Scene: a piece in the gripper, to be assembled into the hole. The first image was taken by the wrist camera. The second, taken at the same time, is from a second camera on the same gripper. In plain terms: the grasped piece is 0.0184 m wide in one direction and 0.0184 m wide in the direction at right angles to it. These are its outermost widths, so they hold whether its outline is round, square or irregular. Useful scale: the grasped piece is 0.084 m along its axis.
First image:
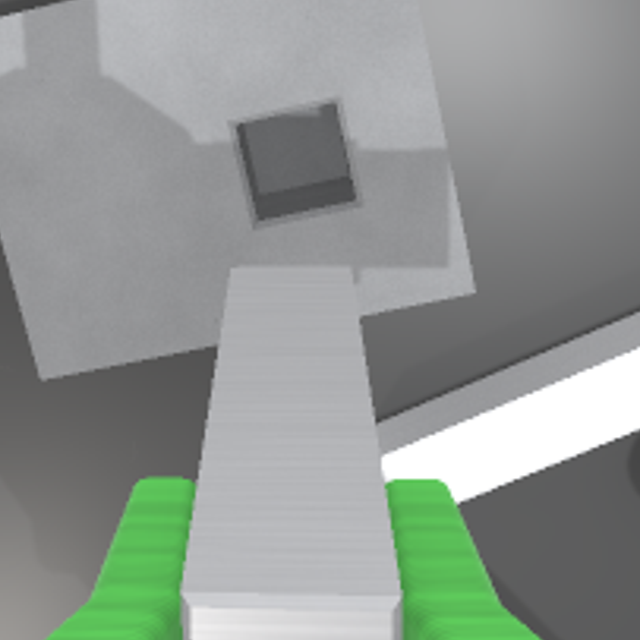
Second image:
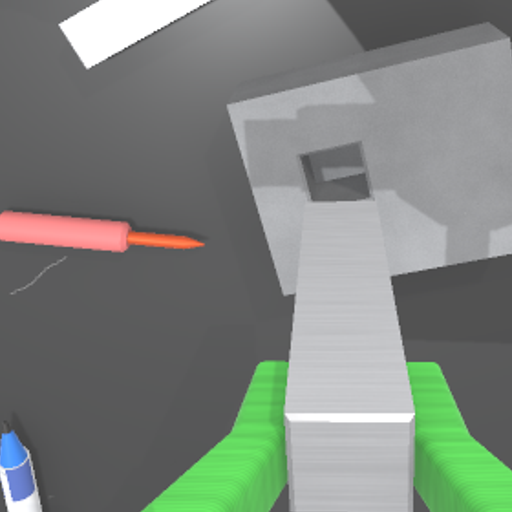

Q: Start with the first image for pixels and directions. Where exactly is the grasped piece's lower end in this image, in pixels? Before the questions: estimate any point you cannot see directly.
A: [291, 320]
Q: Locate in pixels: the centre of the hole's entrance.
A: [296, 163]
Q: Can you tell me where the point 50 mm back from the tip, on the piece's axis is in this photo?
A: [291, 484]
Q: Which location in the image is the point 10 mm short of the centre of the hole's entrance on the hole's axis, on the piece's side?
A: [296, 173]
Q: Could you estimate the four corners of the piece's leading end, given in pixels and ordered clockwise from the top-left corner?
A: [236, 270], [345, 269], [345, 369], [240, 369]
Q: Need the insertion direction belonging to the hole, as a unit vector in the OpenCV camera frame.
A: [0.09, -0.21, 0.97]
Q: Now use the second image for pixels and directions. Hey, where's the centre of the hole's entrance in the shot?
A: [335, 178]
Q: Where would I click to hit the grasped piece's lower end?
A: [341, 232]
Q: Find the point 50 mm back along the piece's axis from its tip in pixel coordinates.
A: [345, 336]
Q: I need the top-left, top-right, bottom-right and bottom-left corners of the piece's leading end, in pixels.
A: [308, 204], [372, 202], [372, 260], [310, 261]
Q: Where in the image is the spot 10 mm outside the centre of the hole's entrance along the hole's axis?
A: [335, 189]
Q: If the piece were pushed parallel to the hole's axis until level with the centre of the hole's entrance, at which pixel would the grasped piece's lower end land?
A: [339, 148]
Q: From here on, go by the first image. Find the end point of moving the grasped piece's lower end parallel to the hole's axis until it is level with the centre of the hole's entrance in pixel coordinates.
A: [288, 217]
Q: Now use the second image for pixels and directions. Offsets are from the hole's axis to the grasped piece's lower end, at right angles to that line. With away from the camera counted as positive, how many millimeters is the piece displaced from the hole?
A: -11.8 mm
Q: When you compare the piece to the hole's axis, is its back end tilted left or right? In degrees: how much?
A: 0 deg
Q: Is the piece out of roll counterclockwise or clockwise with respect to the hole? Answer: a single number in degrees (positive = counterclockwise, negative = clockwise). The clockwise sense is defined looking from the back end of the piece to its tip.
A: -11
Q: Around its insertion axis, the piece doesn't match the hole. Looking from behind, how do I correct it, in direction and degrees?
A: Counter-clockwise by 11°
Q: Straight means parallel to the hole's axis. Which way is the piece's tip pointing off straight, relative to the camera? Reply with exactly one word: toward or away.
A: away
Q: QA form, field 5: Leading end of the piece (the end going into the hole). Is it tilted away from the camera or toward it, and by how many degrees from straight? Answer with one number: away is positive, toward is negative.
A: 3°
